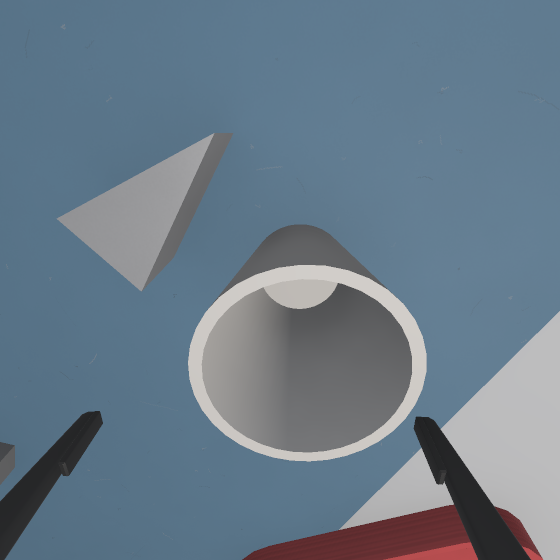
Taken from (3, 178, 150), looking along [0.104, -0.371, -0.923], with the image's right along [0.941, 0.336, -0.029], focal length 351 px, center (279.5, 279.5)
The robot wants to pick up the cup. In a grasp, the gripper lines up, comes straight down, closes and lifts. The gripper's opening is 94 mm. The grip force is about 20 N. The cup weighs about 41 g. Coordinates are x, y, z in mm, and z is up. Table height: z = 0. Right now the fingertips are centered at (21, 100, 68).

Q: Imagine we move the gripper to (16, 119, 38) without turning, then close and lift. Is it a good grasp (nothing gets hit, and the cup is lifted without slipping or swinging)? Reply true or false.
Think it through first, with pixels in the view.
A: Open fingertips: (138, 312) and (399, 314)
Their height above the table: 38 mm
Way in: clear.
The fingers overlap it by 38 mm from their tips.
Width at the pads: 55 mm
Once gripped, the pads press on it head-on.
Weight: about 41 g
Center of mass: (301, 306), 3 mm horizontally from the middle of where it's gripped
The pads can hold that.
Answer: true

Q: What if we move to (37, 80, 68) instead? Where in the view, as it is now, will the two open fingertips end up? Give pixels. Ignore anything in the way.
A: (142, 472) and (429, 479)

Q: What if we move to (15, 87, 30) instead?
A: (127, 367) and (354, 370)

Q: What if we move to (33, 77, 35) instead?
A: (162, 404) and (387, 408)

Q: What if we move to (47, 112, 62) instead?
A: (197, 398) and (499, 402)

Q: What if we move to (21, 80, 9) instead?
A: (156, 356) and (353, 358)

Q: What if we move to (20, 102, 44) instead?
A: (134, 362) and (392, 365)

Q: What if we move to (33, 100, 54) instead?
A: (157, 395) and (432, 399)
